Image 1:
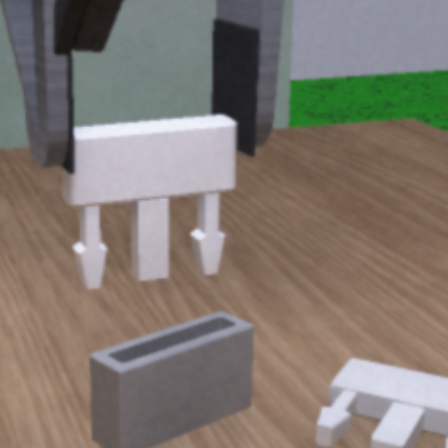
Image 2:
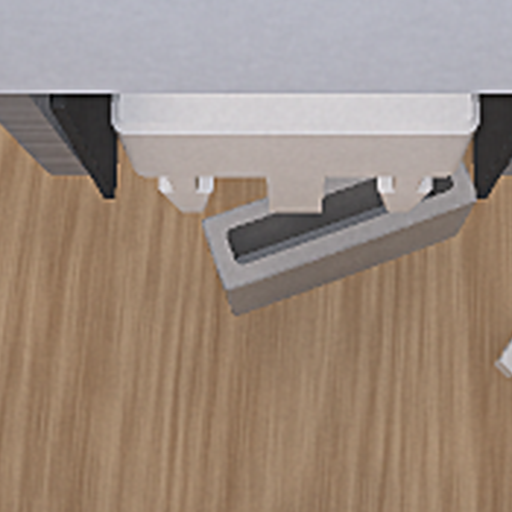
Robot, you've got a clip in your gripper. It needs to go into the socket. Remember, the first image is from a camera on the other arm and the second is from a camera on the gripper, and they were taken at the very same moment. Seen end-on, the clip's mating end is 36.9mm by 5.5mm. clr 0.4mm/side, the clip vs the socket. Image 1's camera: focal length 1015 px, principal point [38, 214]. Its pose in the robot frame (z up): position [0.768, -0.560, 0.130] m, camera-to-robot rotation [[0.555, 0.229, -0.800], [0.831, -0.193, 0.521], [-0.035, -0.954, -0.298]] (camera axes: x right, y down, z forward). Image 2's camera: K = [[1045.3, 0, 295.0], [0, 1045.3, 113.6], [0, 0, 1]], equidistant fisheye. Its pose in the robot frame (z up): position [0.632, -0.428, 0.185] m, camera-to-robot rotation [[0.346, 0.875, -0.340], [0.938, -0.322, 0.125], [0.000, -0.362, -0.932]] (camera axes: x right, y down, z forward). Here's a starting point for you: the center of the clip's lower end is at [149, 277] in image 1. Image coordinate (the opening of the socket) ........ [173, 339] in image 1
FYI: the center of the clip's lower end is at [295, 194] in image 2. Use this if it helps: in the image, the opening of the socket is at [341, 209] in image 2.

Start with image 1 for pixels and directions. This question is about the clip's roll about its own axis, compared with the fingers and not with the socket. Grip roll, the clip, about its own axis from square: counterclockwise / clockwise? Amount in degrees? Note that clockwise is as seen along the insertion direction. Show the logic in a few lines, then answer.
Across its lower end, its midline runs from [83, 285] to [214, 269]
Square in the fingers, that would run from [83, 285] to [214, 269]
So it's rolled about 0°
Answer: 0°
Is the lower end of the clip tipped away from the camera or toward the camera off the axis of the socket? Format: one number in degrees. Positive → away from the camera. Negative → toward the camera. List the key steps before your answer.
Lower end at [149, 277]
30 mm back along its center line: [149, 156]
If it were straight, that would be at [149, 156]
The difference has a component of 0.0 px toward the camera
At about 1.06 px/mm, that's 0.0 / 1.06 = 0.0 mm
Its top leans asin(0.0 / 30) = 0° that way
Answer: 0
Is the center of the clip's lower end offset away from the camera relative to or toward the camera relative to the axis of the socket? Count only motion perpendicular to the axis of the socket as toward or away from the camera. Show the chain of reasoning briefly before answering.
Image 1: lower end at [149, 277], socket at [173, 339]
Image 2: lower end at [295, 194], socket at [341, 209]
Let g be the gap along the axis, d the offset away from image 1's camera, and s the offset to the right in image 1
s ≈ -5.9 mm
In image 1 it looks 14.6 mm out along the axis: 0.91 g + 0.41 d + 0.01 s = 14.6
In image 2 it looks 1.2 mm out along the axis: 0.28 g + 0.94 d - 0.18 s = 1.2
Solving: g = 18.5 mm, d = -5.4 mm
Answer: Toward
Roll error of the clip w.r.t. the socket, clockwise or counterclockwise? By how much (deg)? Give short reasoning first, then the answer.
Across its lower end, its midline runs from [83, 285] to [214, 269]
Matched to the socket, that would run from [94, 293] to [201, 262]
So it's rolled about 20° clockwise
Answer: Clockwise, 20°
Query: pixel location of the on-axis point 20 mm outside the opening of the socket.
[174, 263]
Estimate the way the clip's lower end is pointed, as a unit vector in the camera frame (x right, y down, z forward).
[0.04, 0.95, 0.30]
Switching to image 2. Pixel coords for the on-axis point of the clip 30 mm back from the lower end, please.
[295, 119]
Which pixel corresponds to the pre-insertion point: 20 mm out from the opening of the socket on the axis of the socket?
[347, 171]
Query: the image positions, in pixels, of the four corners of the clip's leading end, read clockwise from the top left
[180, 175], [410, 175], [411, 212], [179, 212]
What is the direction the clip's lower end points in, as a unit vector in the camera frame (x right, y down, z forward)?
[0.00, 0.36, 0.93]
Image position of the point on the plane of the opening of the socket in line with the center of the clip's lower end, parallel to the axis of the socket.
[295, 227]
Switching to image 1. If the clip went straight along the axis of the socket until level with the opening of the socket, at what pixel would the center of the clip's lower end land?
[150, 347]
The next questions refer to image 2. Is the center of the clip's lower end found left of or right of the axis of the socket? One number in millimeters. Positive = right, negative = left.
-7.1
